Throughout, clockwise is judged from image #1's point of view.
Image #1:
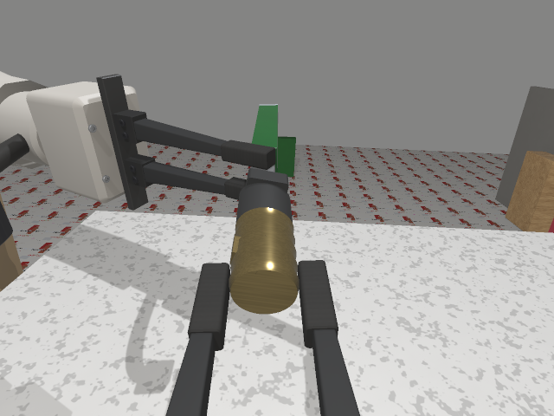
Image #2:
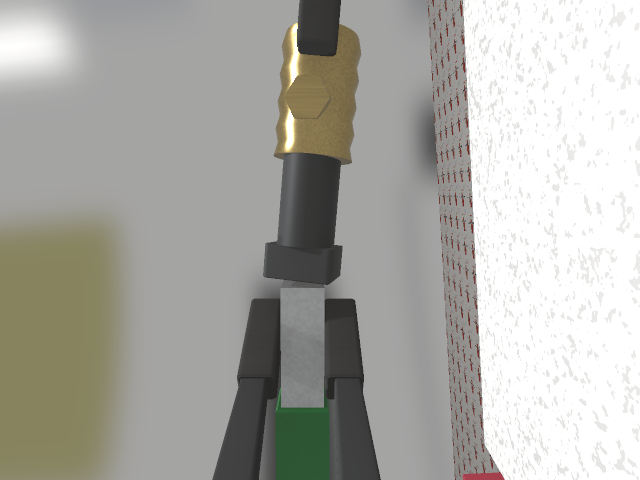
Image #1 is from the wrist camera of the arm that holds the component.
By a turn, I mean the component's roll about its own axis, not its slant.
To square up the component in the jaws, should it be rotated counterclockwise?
Yes
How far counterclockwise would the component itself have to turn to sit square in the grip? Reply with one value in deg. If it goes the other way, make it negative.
13
